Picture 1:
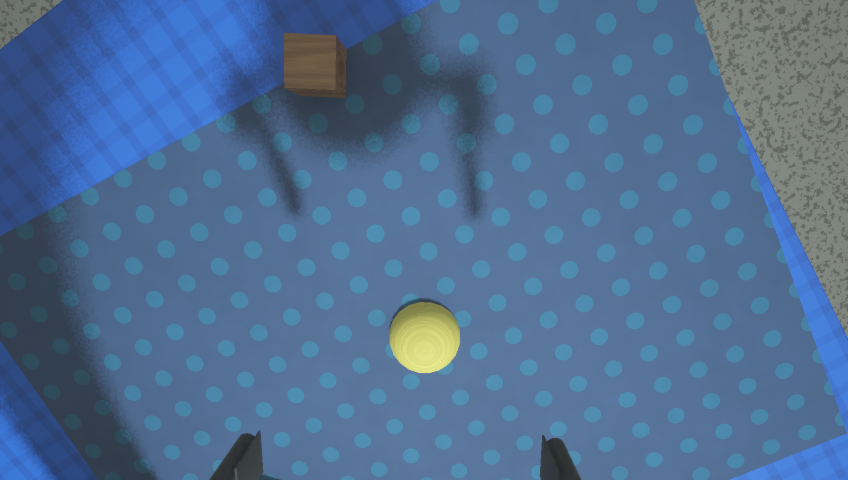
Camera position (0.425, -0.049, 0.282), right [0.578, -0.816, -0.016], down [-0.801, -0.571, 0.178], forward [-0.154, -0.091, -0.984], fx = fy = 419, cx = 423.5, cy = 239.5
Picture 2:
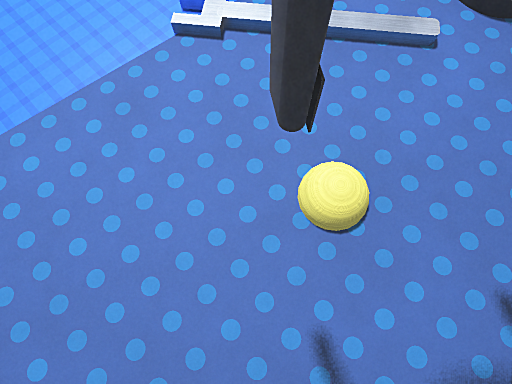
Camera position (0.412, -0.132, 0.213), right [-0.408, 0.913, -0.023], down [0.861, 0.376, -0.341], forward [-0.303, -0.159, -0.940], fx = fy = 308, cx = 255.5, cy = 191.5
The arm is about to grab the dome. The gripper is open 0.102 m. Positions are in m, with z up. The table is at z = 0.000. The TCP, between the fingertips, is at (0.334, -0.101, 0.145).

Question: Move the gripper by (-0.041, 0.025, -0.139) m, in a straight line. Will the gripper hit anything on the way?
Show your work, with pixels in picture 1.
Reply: Path of the gripper's tip: (400, 453) to (351, 342)
Height above the table: 0.145 m to 0.006 m
After 0.128 m, a finger hits the dome at (433, 349).
Answer: Yes.
